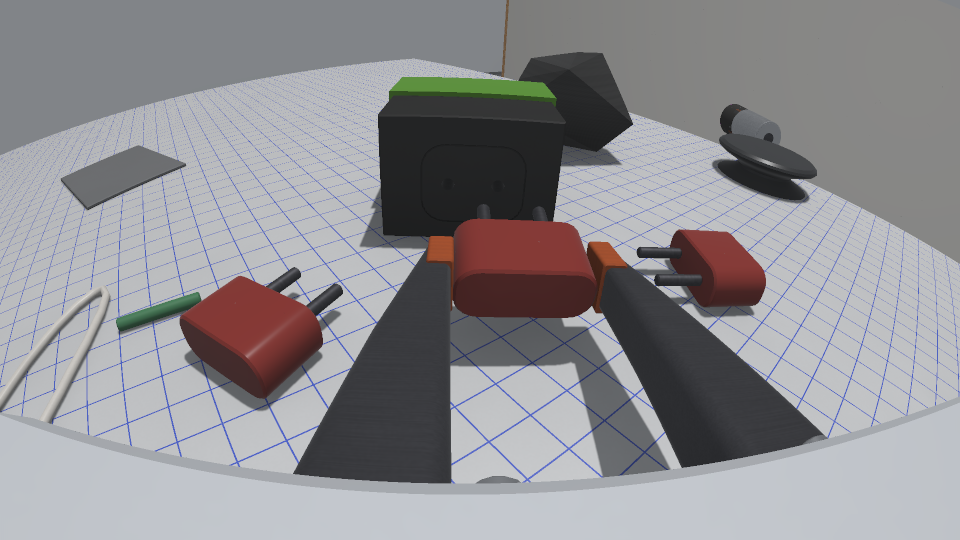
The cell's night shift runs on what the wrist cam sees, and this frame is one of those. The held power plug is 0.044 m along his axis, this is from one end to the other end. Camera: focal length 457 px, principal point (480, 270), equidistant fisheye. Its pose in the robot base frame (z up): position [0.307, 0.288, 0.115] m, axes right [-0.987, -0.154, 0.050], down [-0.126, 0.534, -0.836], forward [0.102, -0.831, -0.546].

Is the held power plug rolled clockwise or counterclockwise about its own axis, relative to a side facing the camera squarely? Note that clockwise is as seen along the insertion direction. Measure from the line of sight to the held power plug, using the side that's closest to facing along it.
clockwise

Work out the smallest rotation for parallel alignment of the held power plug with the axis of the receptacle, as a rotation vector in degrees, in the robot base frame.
[6, 1, -2]
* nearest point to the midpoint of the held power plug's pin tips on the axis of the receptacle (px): (472, 208)

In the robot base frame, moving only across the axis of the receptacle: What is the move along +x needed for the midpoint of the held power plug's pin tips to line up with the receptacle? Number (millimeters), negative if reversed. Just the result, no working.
13

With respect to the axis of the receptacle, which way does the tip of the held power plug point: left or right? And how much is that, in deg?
1° left
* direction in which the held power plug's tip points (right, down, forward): [-0.04, -0.63, 0.78]
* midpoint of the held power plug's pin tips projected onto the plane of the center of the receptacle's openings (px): (507, 186)
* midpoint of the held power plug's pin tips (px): (511, 210)
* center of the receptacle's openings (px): (472, 185)

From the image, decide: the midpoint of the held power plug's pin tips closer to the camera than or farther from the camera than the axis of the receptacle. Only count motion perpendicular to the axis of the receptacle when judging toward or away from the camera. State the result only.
farther

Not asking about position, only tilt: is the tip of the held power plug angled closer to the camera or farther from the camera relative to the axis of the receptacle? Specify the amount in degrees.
6° closer

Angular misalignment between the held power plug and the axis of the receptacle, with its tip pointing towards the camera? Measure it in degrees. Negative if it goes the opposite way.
6

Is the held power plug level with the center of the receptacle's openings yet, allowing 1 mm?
no
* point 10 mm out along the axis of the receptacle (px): (472, 195)

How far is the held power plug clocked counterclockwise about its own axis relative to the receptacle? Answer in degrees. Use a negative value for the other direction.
-1
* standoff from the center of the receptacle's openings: 21 mm
